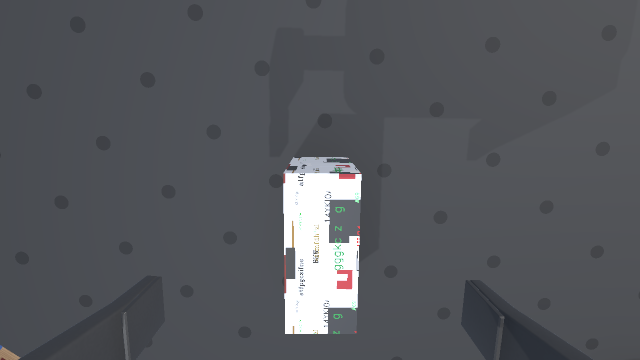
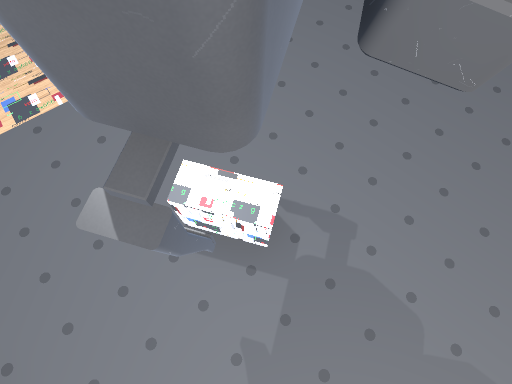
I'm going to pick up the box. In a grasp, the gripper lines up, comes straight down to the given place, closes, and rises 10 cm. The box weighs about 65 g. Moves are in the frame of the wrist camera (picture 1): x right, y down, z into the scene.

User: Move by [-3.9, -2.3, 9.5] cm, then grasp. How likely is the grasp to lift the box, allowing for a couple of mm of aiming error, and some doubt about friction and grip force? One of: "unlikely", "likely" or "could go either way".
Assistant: unlikely

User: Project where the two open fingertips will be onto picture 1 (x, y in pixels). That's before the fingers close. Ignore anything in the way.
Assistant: [172, 211] and [340, 213]

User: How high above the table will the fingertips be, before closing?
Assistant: 3.0 cm
